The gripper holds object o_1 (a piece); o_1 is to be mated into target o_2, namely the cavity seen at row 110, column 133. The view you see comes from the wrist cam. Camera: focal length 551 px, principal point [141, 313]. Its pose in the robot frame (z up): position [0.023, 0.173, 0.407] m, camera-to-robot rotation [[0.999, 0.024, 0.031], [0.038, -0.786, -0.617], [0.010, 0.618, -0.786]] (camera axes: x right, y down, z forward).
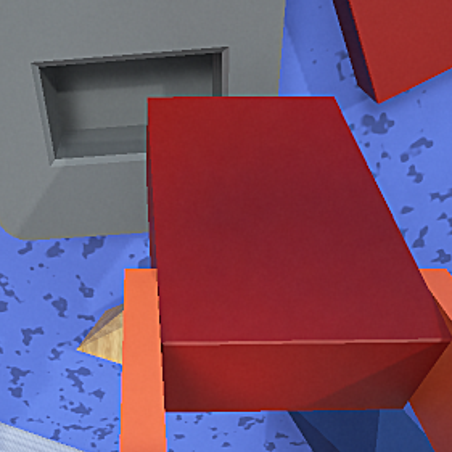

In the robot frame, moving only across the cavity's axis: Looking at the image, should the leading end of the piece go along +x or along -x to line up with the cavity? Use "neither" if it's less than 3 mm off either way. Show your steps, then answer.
Move right ≈ -26.4 mm, along [0.96, 0.27, 0.00]
Move to the far side ≈ -4.5 mm, along [0.27, -0.96, 0.00]
x: -26.4 × 0.96 + -4.5 × 0.27 = -26.6 mm
Final answer: -x
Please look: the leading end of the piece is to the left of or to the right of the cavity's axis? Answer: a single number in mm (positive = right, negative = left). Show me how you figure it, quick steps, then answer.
Tip at [234, 134], cavity at [133, 110]
Gap along the axis ≈ 24.8 mm
Pushed straight in, it lands at [222, 104]
Its miss has a component of 88.8 px right
Scale that way ≈ 3.37 px/mm
Offset = 88.8 / 3.37 = 26.4 mm
Final answer: 26.4
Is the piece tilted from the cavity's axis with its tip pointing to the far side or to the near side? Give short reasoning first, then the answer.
Tip at [234, 134]
50 mm back along its center line: [267, 269]
If it were straight, that would be at [272, 228]
The difference has a component of 41.1 px to the far side
At about 4.22 px/mm, that's 41.1 / 4.22 = 9.7 mm
Its tail end leans asin(9.7 / 50) = 11° that way, so its tip points to the near side
Final answer: near side
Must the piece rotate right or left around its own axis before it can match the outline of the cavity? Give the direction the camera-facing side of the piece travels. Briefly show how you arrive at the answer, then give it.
Across its tip, its midline runs from [146, 135] to [322, 134]
Matched to the cavity, that would run from [146, 141] to [324, 128]
So it's rolled about 4° right
Final answer: left
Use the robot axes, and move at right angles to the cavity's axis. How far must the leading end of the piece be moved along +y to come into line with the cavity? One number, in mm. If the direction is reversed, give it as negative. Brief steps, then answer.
Move right ≈ -26.4 mm, along [0.96, 0.27, 0.00]
Move to the far side ≈ -4.5 mm, along [0.27, -0.96, 0.00]
y: -26.4 × 0.27 + -4.5 × -0.96 = -2.8 mm
Final answer: -2.8
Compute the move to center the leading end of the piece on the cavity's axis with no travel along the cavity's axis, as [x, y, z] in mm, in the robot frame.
[-26.6, -2.7, 0.0]
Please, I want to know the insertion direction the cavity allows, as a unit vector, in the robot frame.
[0.00, 0.00, -1.00]
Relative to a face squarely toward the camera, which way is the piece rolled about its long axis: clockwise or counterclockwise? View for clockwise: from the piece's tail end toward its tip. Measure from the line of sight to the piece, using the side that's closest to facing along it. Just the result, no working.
clockwise
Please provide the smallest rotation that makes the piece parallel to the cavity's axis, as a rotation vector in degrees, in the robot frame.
[-11, -1, 0]
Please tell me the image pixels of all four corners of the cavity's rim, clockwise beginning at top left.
[37, 68], [223, 53], [221, 149], [54, 161]
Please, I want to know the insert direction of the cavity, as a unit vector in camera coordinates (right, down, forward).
[-0.01, -0.62, 0.79]
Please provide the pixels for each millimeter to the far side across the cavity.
3.4
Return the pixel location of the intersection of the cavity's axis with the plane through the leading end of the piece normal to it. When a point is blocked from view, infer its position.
[133, 141]
